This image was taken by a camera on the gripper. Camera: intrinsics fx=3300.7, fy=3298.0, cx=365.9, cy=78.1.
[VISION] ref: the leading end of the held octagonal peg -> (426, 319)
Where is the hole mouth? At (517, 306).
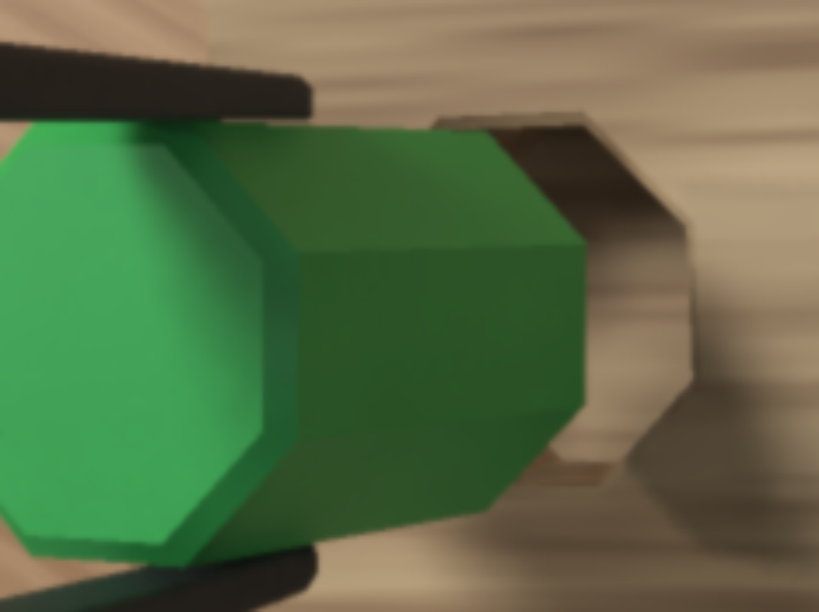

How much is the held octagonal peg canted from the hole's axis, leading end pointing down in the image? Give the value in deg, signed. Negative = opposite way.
2
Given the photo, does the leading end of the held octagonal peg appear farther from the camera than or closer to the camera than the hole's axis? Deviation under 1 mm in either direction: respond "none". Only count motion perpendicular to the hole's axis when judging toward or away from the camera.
none
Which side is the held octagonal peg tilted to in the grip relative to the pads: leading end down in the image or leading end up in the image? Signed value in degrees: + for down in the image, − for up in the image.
1
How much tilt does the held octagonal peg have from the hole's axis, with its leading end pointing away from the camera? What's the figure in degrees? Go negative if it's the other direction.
-1
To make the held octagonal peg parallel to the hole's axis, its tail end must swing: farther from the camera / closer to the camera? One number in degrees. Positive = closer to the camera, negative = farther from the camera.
1
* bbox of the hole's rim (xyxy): [356, 125, 686, 487]
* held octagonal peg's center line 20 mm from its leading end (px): (243, 331)
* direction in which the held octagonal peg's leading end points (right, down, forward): [0.49, 0.03, 0.87]
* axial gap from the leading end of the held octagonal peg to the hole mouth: 12.2 mm
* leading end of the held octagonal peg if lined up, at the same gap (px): (426, 318)
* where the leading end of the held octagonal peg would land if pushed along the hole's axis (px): (516, 307)
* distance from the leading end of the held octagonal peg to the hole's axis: 0.1 mm
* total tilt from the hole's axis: 2°
